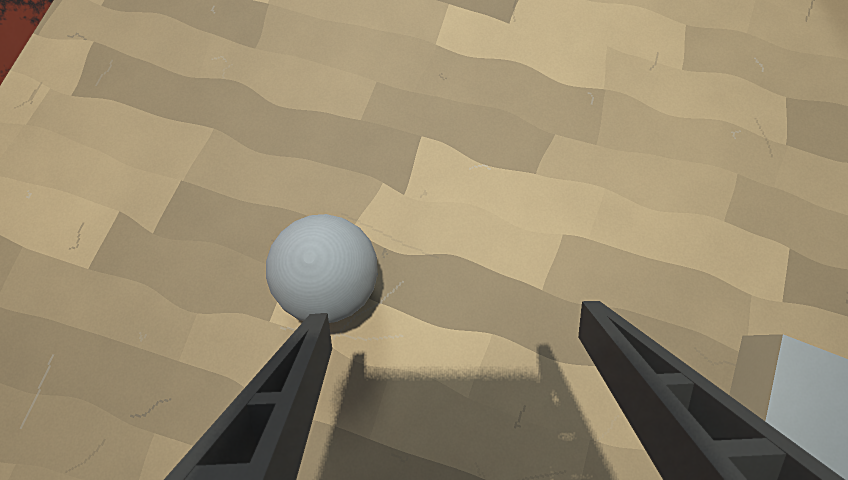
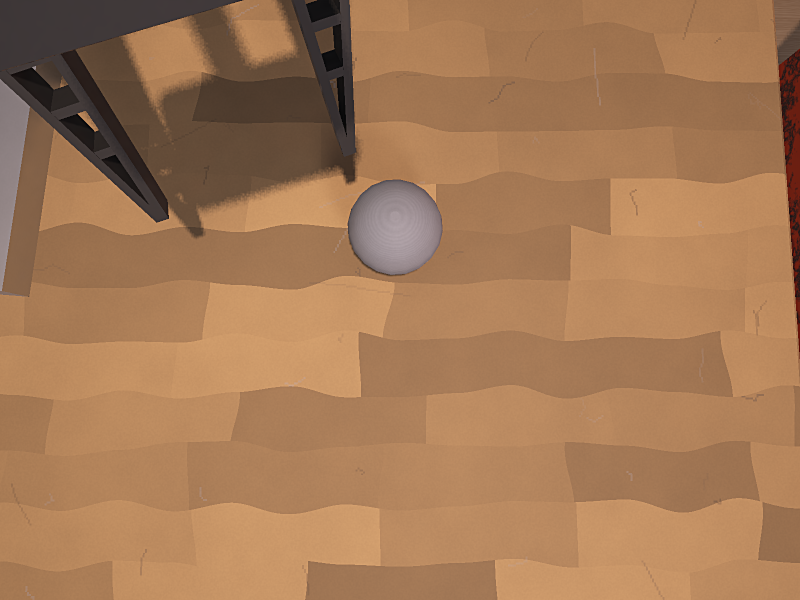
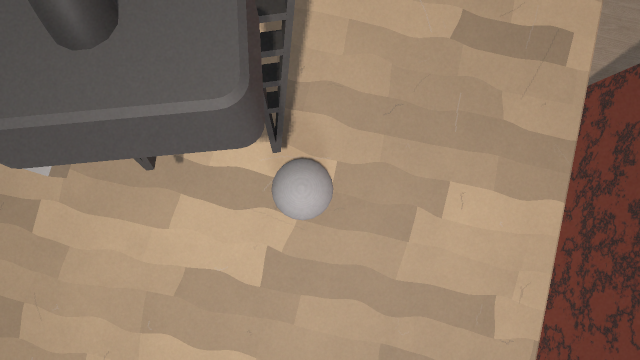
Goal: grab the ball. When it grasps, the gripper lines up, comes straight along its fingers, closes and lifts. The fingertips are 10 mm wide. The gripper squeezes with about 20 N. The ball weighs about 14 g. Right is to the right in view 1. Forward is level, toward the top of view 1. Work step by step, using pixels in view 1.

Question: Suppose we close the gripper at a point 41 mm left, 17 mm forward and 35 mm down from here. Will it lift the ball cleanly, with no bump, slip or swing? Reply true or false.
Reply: Open fingertips: (227, 279) and (408, 271)
Their height above the table: 21 mm
Way in: clear.
The fingers overlap it by 14 mm from their tips.
Width at the pads: 34 mm
Once gripped, the pads press on it about 15° from head-on.
Weight: about 14 g
Center of mass: (323, 268)
The pads can hold that.
Answer: true
